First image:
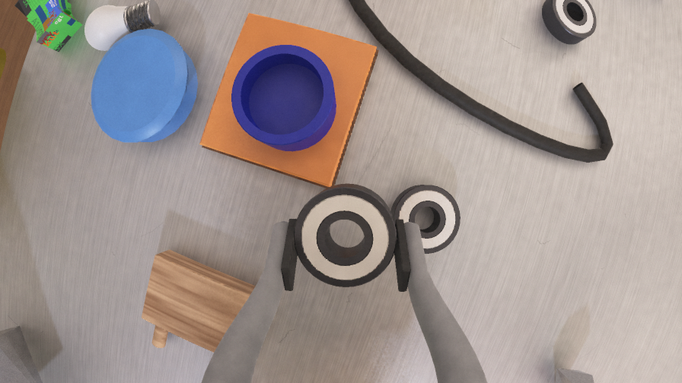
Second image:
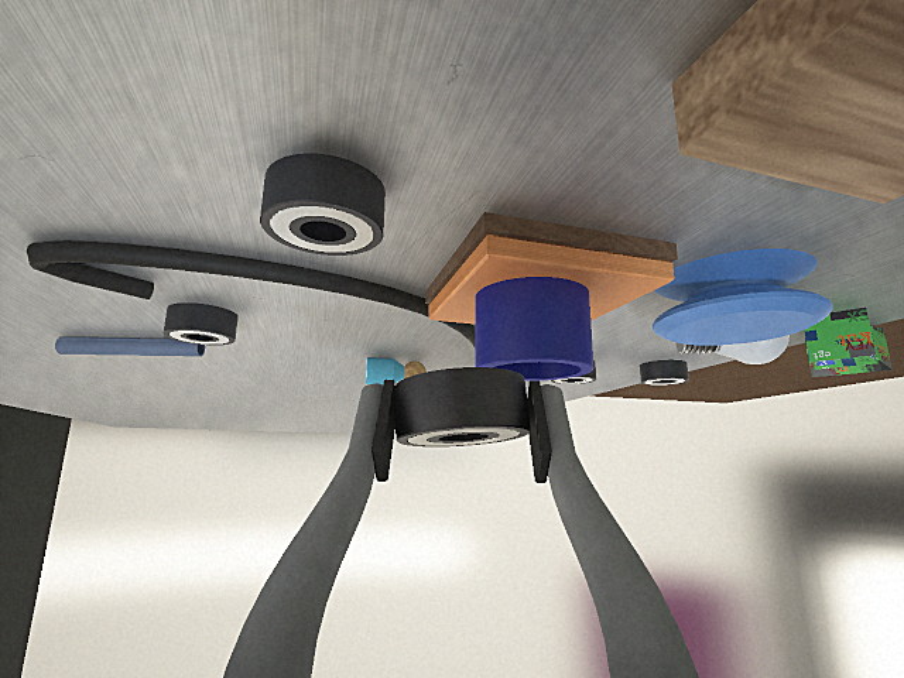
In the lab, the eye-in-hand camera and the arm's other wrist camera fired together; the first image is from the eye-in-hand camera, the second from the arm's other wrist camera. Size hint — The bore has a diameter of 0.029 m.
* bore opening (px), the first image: (281, 93)
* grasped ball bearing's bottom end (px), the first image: (347, 230)
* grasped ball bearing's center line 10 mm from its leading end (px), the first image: (344, 237)
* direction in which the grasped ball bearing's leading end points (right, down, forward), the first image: [0.09, -0.09, 0.99]
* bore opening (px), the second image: (533, 371)
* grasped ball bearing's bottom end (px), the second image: (459, 385)
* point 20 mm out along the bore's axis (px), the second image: (535, 436)
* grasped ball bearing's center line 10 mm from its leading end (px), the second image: (462, 431)
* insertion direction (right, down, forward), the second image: [0.01, -0.97, 0.25]
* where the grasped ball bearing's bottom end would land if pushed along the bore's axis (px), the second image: (460, 333)
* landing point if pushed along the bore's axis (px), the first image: (347, 225)
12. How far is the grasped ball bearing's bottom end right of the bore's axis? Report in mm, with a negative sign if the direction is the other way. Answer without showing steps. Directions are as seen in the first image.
+22.5
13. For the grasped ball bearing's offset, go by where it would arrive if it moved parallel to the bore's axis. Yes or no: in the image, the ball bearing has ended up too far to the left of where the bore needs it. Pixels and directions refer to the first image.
No
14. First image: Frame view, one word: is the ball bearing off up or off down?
down
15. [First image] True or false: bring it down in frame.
False
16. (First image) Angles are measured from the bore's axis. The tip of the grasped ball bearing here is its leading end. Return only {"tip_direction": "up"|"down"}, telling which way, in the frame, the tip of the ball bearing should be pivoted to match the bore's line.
{"tip_direction": "down"}
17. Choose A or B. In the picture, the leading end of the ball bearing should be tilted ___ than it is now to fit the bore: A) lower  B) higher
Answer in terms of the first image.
A
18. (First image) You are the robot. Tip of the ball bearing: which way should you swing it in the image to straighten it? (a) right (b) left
b
